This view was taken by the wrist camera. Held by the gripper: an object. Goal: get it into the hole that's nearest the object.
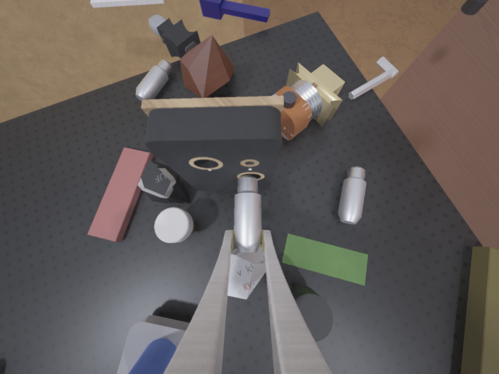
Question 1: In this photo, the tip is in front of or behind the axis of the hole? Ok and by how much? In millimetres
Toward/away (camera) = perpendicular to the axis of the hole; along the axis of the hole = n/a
Unclear from this view: probably between 4.0 mm in front and 7.0 mm behind. I'd look again from closer, or from another side.
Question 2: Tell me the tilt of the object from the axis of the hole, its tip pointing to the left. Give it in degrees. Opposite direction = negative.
0
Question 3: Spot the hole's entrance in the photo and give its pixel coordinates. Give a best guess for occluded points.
(250, 176)
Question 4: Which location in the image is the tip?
(247, 177)
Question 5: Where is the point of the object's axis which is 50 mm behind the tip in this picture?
(247, 247)
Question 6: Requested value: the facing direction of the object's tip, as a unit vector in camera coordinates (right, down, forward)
[0.00, -0.96, 0.27]
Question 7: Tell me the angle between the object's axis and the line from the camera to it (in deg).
72 degrees
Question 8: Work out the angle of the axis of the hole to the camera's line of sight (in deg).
72 degrees
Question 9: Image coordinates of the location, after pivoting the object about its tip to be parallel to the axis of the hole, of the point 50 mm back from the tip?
(248, 247)
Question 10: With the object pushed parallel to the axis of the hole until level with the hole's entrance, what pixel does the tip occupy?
(247, 176)
